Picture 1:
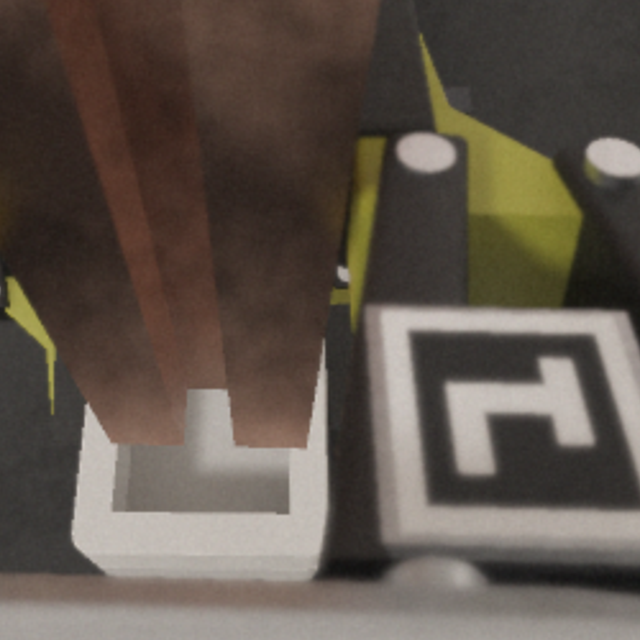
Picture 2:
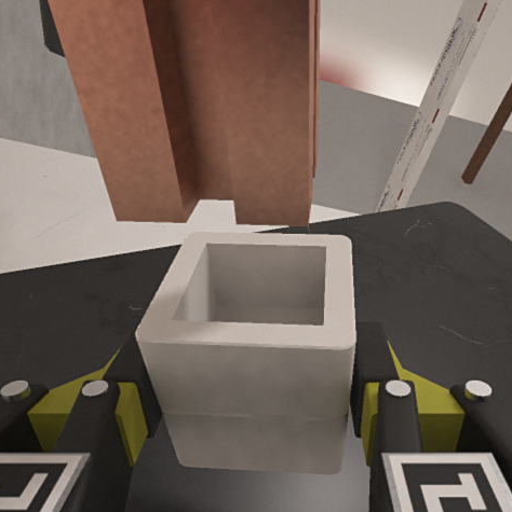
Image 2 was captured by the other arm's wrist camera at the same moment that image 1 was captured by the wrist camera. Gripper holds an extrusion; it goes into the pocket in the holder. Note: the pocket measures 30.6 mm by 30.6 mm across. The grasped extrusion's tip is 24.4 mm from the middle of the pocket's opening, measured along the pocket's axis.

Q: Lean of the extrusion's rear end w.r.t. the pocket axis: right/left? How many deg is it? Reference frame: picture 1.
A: 0°
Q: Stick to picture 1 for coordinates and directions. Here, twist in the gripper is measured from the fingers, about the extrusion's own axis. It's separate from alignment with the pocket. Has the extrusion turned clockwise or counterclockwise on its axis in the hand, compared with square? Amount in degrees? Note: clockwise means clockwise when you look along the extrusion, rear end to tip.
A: 0°
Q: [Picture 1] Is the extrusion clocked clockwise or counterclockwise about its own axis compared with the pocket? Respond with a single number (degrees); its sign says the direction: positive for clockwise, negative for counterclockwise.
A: 1
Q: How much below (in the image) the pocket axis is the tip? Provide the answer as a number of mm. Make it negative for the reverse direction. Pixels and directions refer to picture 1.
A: -5.5
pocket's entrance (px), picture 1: [205, 418]
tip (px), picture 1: [214, 347]
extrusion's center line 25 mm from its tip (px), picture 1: [207, 296]
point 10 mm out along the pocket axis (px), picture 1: [202, 404]
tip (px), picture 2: [230, 184]
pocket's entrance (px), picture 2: [257, 279]
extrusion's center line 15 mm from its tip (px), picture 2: [219, 92]
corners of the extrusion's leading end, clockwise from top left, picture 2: [173, 153], [317, 156], [308, 226], [116, 221]
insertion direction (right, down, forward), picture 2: [0.01, 0.76, 0.65]
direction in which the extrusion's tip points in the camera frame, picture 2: [0.01, 0.76, 0.65]
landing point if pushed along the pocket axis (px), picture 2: [243, 293]
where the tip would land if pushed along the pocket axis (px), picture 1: [220, 385]
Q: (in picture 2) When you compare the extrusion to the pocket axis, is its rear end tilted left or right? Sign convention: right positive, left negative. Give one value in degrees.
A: 0
